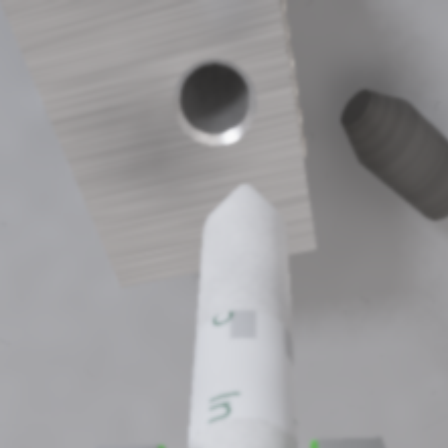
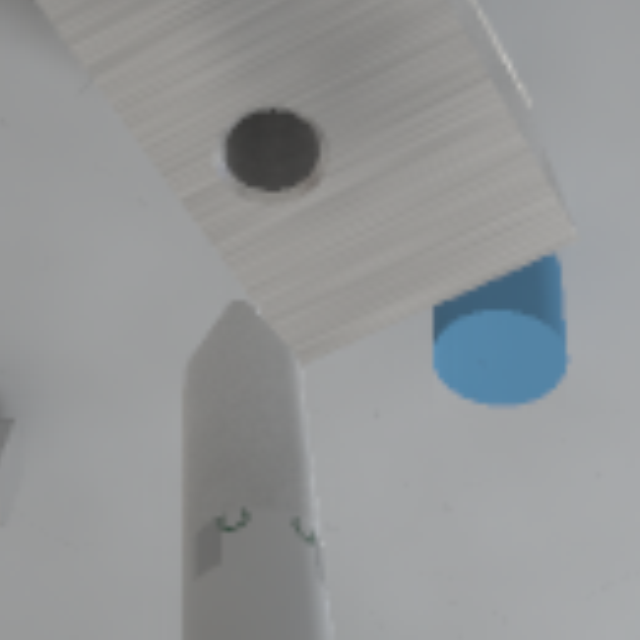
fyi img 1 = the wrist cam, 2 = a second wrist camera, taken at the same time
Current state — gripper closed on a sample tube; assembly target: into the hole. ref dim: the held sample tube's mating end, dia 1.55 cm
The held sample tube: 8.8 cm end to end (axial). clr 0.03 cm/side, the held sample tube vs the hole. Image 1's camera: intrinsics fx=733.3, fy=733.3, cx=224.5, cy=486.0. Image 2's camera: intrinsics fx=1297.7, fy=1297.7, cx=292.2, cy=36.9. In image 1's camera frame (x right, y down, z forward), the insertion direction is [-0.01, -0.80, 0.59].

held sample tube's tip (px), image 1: (245, 193)
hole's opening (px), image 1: (214, 103)
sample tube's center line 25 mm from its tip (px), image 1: (244, 274)
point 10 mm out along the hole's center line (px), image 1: (215, 126)
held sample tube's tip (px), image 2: (239, 311)
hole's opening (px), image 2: (272, 156)
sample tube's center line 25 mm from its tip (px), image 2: (246, 440)
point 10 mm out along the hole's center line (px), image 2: (273, 190)
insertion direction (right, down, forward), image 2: [-0.04, -0.46, 0.89]
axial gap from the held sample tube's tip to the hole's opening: 37 mm
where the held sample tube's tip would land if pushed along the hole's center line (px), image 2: (239, 167)
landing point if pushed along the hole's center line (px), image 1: (240, 101)
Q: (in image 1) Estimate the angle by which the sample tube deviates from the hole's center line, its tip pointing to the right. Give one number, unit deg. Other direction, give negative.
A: 2.1
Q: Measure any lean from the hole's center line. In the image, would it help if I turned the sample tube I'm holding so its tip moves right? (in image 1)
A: No
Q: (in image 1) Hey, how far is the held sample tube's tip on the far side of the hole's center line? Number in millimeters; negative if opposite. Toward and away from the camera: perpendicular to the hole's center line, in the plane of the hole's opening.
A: 0
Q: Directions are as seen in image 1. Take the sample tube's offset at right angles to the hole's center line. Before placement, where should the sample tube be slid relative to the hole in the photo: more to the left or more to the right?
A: It should be slid more to the left.
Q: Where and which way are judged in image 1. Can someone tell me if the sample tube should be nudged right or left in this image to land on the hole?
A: It should be nudged left.
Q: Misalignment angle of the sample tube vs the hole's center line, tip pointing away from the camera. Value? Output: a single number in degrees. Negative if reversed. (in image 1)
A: 0.0
